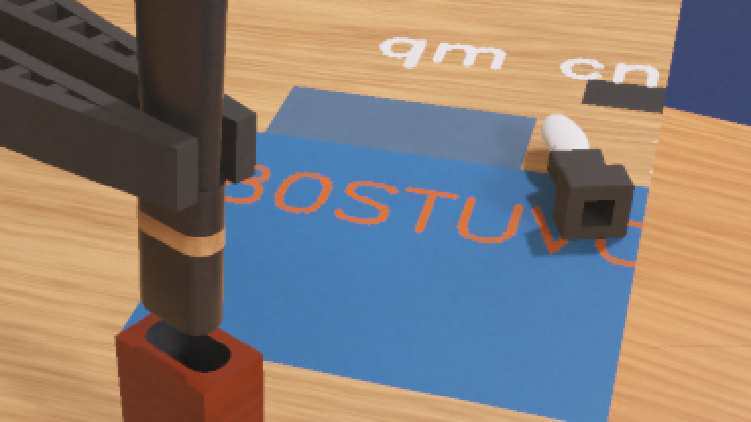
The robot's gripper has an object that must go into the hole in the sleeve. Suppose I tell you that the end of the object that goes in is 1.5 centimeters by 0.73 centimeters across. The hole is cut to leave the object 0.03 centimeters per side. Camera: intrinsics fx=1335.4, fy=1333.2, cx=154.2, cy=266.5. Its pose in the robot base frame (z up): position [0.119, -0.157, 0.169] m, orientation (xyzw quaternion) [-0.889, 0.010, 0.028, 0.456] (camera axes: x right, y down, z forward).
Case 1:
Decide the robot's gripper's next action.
Tilt the object's top 3 degrees left and 3 degrees toward the camera, pivoting on its lower end. Move the object 0.0008 m right and 0.0021 m away from the camera. Then slide it straight in.
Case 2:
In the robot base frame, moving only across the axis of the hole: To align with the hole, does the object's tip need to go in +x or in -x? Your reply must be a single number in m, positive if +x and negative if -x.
+0.0007
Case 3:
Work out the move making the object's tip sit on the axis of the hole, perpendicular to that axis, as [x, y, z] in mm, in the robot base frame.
[0.7, 2.2, 0.0]
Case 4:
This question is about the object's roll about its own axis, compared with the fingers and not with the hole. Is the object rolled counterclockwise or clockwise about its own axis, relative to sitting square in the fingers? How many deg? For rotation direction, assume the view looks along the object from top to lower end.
0 degrees
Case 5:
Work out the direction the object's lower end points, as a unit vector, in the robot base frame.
[-0.04, -0.05, -1.00]
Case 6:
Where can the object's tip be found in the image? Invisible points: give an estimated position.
(180,311)
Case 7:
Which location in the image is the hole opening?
(187,344)
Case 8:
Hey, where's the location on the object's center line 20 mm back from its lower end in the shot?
(180,198)
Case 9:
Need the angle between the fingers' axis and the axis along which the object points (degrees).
90
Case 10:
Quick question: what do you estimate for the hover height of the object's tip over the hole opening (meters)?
0.0084
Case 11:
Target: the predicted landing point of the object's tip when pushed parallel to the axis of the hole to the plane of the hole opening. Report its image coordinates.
(183,353)
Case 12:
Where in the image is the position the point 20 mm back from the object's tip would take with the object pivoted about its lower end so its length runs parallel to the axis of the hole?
(174,202)
